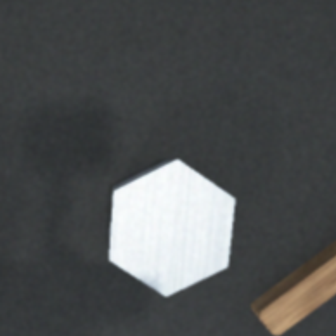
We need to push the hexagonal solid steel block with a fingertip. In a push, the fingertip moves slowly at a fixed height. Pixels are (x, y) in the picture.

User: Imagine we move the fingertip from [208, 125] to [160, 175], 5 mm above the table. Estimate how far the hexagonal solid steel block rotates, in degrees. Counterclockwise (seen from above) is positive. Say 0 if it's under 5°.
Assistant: 25
